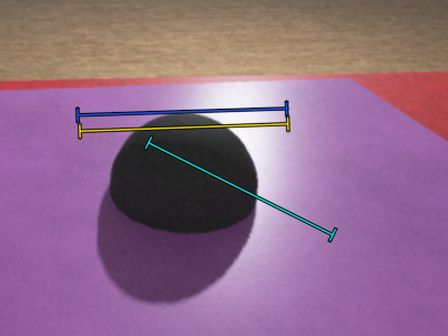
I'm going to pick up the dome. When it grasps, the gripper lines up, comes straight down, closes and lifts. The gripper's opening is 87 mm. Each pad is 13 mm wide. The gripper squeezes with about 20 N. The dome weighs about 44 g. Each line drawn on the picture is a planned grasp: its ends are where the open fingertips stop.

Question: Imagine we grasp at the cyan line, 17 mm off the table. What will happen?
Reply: A finger hits the dome on the way in.
